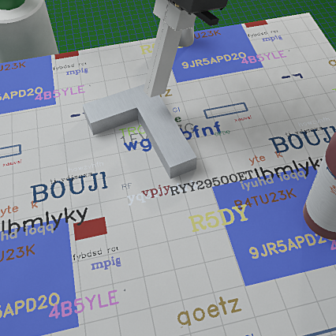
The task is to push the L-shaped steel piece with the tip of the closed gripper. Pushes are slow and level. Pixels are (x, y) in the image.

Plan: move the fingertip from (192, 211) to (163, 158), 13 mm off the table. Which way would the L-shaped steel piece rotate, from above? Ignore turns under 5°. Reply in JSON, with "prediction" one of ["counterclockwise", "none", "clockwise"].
{"prediction": "none"}
